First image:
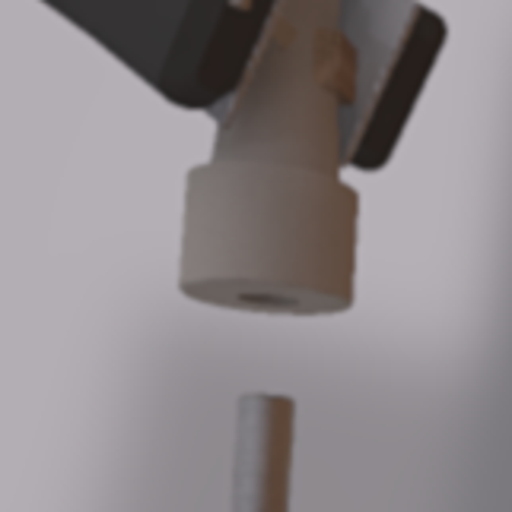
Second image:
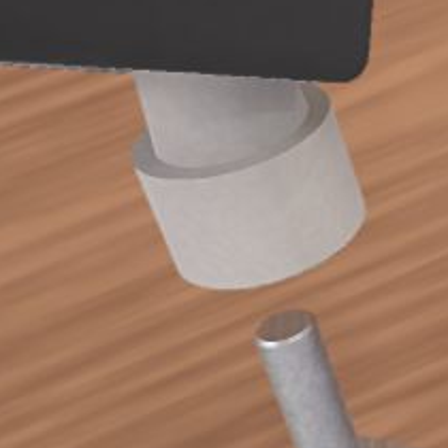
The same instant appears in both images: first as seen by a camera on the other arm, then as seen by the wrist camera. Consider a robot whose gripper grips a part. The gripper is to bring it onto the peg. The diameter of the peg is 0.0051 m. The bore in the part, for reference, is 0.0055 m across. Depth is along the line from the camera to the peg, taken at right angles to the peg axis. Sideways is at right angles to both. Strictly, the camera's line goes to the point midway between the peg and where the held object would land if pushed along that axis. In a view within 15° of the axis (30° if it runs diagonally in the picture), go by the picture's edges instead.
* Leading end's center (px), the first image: (268, 300)
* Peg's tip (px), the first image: (267, 396)
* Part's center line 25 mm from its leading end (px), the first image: (284, 49)
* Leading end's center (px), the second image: (273, 235)
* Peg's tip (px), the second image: (283, 325)
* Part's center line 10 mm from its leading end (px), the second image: (236, 137)
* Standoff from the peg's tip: 9.1 mm
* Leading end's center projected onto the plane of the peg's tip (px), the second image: (303, 318)
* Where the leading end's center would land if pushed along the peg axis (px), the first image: (262, 394)
